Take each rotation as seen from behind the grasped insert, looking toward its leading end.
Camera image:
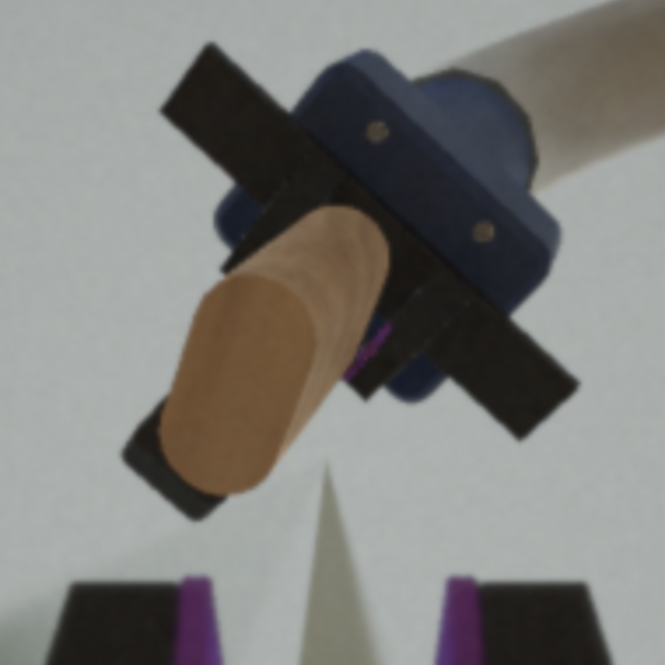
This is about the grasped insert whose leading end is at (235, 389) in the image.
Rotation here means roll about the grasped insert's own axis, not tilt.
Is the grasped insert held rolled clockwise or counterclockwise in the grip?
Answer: Clockwise

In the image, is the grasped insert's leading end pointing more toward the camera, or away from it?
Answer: Toward
